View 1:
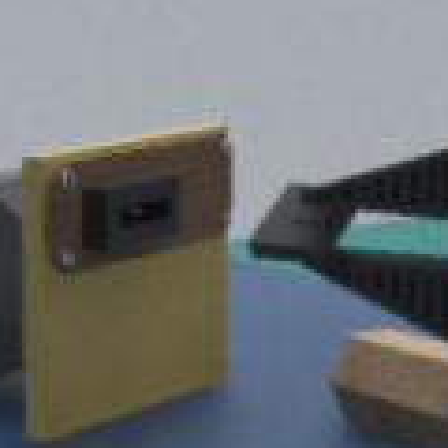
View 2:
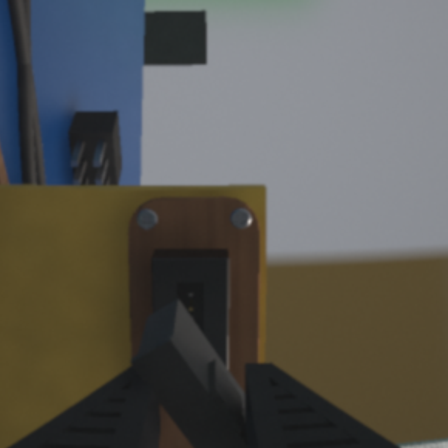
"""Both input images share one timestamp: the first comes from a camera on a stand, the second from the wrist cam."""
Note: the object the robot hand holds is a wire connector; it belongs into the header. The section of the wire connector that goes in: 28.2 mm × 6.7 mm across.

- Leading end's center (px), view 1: (270, 219)
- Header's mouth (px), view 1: (145, 212)
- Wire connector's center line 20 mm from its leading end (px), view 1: (327, 225)
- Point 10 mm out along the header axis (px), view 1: (171, 215)
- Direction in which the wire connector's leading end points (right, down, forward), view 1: [-0.76, -0.13, 0.63]
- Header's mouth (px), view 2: (190, 332)
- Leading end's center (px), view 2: (204, 366)
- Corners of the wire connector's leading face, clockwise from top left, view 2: (147, 316), (178, 297), (259, 413), (229, 430)
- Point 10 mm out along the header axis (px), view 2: (190, 346)
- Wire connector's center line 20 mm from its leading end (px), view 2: (204, 414)
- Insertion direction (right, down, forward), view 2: [0.04, 0.00, 1.00]
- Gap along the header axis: 0.0559 m
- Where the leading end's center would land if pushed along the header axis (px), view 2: (205, 283)
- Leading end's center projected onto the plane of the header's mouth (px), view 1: (120, 205)
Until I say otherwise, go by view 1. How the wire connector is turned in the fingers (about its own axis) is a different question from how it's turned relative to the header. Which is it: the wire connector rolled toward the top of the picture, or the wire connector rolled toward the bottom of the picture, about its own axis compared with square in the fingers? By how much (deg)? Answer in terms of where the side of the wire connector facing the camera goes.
Down, 31°
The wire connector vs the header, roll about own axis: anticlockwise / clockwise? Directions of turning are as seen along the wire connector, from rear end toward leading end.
Anticlockwise
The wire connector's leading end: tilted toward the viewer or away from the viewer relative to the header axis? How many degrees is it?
Away, 1°
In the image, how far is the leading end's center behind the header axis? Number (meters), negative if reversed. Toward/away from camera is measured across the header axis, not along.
-0.0146
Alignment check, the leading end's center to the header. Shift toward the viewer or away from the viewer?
Away
